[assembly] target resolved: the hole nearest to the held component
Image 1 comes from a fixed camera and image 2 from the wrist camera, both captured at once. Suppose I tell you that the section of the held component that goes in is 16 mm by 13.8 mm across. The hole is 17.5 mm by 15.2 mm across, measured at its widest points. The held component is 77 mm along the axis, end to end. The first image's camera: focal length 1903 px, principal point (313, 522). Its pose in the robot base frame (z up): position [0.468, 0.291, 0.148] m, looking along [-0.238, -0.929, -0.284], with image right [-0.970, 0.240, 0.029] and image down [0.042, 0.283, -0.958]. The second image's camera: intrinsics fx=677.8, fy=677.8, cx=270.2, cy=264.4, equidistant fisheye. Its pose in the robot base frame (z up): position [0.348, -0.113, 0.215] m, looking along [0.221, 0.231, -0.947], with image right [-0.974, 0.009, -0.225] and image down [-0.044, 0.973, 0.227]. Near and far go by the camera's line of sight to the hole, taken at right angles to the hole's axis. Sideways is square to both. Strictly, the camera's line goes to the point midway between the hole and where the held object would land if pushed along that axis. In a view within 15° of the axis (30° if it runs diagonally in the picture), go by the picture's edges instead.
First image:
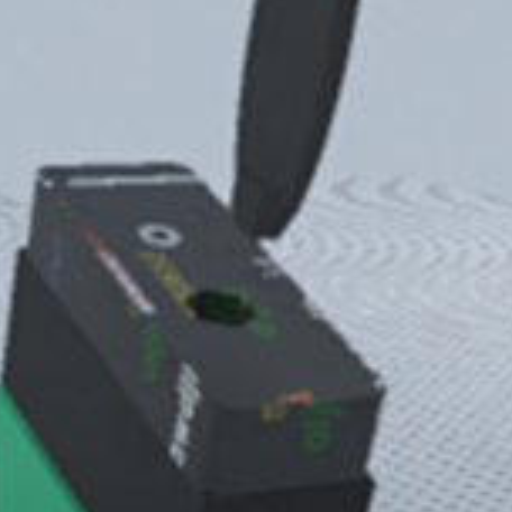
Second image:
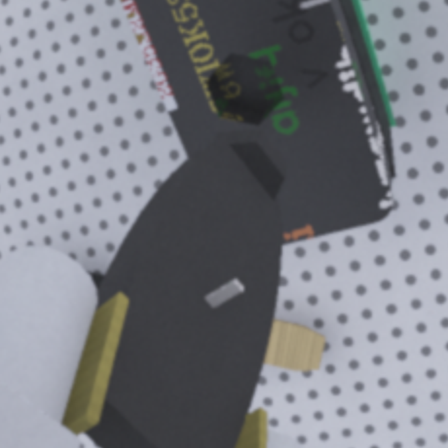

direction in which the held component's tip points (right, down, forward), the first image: [-0.20, 0.83, 0.52]
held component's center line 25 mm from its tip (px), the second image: (226, 213)
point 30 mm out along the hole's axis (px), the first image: (245, 184)
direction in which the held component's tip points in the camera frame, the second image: [0.11, -0.50, 0.86]
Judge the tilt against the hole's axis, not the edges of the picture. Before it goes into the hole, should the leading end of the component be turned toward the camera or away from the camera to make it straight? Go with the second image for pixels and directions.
toward
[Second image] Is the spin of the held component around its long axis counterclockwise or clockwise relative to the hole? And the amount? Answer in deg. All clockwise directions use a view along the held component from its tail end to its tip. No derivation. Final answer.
17 degrees counterclockwise
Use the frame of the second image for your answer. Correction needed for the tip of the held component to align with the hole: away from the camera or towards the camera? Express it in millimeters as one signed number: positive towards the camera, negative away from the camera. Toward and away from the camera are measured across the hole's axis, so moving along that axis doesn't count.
4
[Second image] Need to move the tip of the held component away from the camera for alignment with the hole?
no
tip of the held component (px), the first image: (260, 231)
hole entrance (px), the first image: (220, 308)
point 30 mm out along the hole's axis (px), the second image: (218, 142)
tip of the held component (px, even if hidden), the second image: (248, 155)
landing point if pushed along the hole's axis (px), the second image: (263, 114)
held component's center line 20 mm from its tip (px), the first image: (278, 143)
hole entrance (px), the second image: (244, 90)
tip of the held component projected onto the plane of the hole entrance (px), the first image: (242, 322)
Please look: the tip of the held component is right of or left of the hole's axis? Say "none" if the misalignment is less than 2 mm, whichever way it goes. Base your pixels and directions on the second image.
right
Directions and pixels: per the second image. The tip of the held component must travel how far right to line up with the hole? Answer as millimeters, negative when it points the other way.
-6
